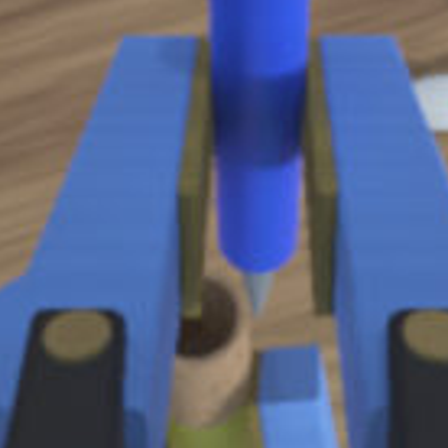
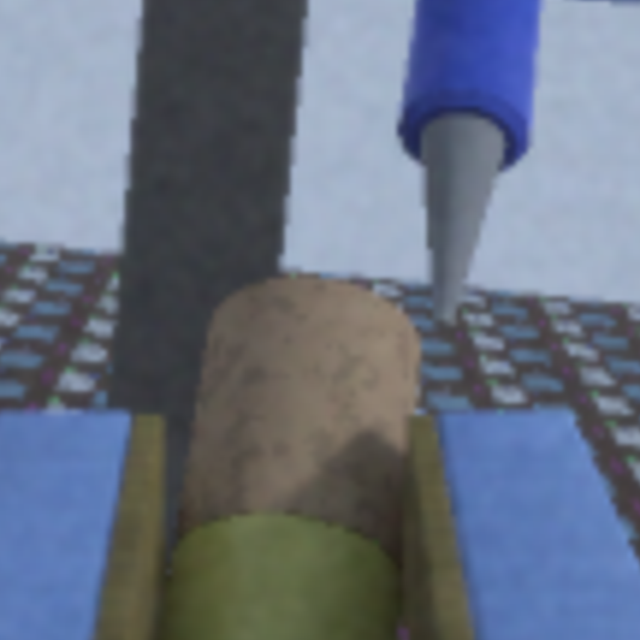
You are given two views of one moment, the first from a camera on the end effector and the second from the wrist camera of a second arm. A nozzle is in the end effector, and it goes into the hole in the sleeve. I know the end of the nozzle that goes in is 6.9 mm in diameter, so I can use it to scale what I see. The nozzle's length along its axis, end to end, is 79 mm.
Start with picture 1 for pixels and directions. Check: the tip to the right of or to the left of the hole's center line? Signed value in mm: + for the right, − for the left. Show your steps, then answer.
Tip at (257, 312), hole at (194, 316)
Gap along the axis ≈ 1.7 mm
Pushed straight in, it lands at (257, 317)
Its miss has a component of 62.1 px to the right
Scale that way ≈ 6.66 px/mm
Offset = 62.1 / 6.66 = 9.3 mm
So: 9.3
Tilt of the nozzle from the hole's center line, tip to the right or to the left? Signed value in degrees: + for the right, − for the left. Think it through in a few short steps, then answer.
Tip at (257, 312)
50 mm back along its center line: (258, 90)
If it were straight, that would be at (241, 92)
The difference has a component of 16.7 px to the right
At about 8.46 px/mm, that's 16.7 / 8.46 = 2.0 mm
Its rear end leans asin(2.0 / 50) = 2° that way, so its tip points to the left
So: -2
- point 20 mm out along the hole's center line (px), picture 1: (183, 241)
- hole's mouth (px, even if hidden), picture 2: (314, 338)
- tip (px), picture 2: (442, 325)
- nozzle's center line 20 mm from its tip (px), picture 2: (464, 131)
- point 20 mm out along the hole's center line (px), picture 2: (338, 141)
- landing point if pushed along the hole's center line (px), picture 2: (441, 344)
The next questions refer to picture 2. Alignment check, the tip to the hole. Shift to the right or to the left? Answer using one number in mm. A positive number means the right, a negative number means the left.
-9.4
